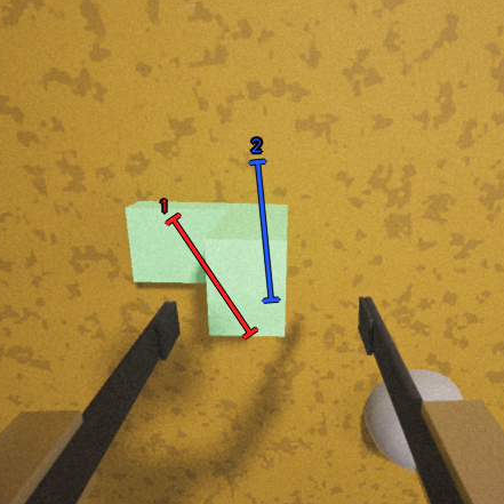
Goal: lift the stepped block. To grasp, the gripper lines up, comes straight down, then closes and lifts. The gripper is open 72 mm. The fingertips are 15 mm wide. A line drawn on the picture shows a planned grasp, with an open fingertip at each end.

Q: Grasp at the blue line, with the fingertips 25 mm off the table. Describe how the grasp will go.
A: It's held firmly, and lifts cleanly.
